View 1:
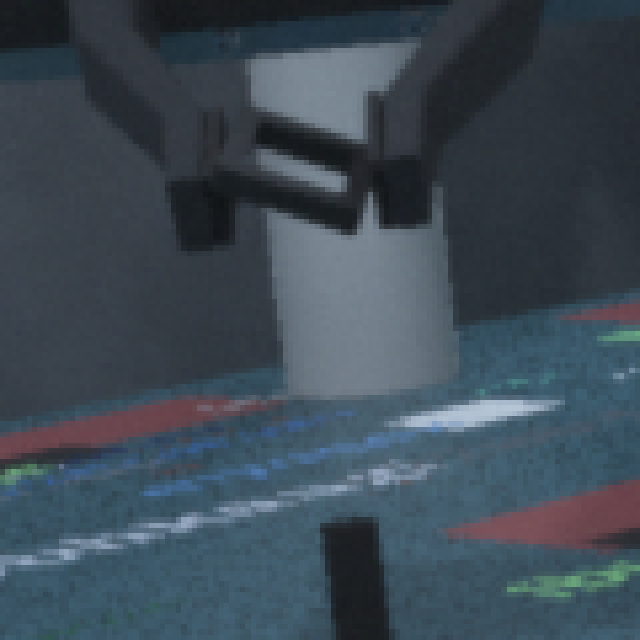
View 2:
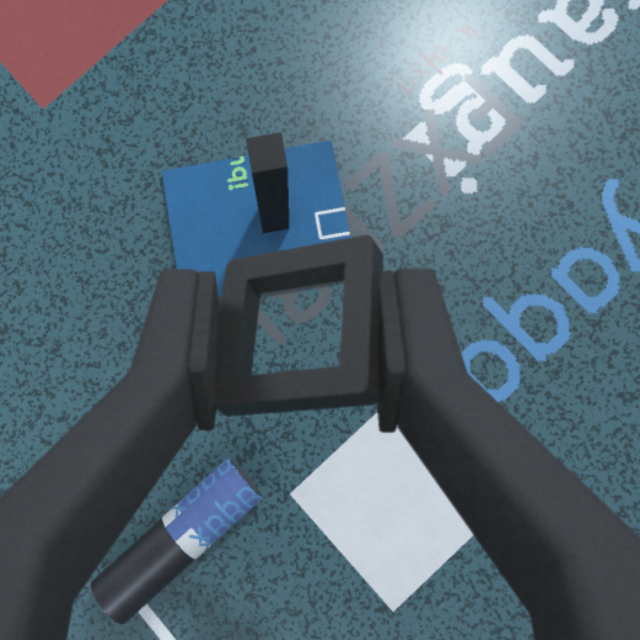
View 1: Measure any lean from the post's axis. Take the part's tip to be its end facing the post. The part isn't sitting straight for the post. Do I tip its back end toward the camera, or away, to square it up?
Away
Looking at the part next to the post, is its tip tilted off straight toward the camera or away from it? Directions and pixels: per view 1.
Its tip is tilted off away from the camera.
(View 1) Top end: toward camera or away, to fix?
away
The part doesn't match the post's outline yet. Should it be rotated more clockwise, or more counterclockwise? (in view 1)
It should be rotated more counterclockwise.
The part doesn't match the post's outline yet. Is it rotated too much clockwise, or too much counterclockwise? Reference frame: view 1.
It's rotated too much clockwise.
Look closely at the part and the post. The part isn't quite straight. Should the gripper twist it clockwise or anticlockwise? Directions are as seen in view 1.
anticlockwise
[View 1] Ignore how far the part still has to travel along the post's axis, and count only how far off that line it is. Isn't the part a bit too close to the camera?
No
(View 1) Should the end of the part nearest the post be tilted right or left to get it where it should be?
right
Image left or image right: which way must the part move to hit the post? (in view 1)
Image right
